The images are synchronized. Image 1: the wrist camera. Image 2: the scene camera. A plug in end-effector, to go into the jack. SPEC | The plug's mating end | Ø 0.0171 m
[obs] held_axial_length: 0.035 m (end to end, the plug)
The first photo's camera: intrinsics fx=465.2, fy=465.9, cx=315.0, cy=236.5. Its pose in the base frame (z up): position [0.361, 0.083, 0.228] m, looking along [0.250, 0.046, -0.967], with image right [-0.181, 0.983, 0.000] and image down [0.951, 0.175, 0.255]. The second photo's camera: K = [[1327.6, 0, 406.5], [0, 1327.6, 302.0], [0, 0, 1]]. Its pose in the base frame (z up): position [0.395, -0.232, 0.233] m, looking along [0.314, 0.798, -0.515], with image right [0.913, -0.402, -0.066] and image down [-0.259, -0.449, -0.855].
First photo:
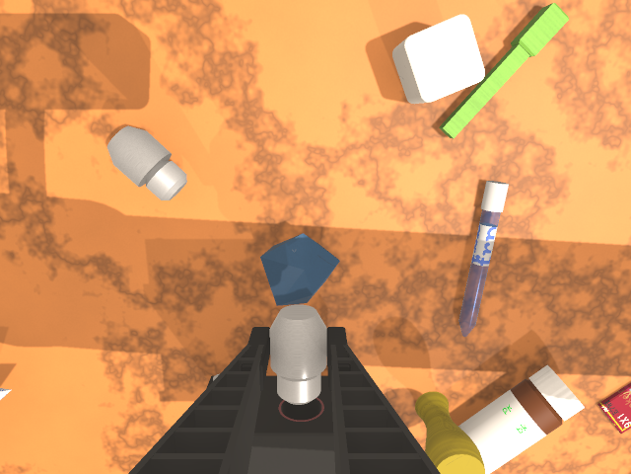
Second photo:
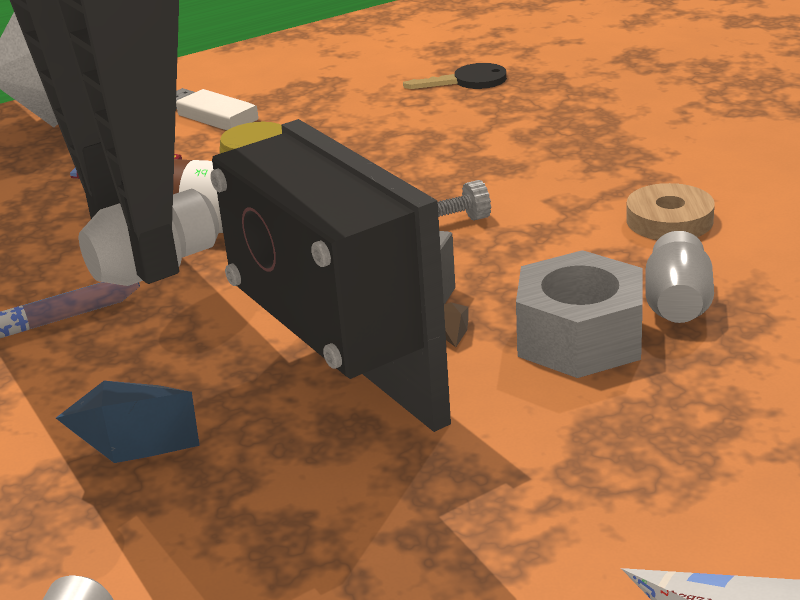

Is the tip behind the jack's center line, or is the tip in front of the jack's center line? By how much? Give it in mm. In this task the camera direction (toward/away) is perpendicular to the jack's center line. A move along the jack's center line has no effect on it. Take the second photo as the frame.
in front, 6.7 mm
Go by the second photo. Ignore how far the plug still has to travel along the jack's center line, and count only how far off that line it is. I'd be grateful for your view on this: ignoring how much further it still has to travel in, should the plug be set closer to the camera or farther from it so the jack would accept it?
farther
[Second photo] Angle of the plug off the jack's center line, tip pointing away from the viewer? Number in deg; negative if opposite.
0
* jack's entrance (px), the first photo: [301, 407]
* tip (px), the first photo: [299, 395]
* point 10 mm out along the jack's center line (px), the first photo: [301, 386]
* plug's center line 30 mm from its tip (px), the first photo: [298, 325]
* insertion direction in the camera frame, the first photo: [0.00, 0.97, 0.25]
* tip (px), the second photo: [208, 215]
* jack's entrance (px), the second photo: [258, 239]
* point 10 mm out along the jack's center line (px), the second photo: [227, 250]
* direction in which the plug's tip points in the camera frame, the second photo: [0.83, -0.34, 0.45]
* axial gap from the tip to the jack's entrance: 14.2 mm
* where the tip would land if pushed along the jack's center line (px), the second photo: [253, 199]
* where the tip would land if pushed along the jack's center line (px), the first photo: [299, 426]
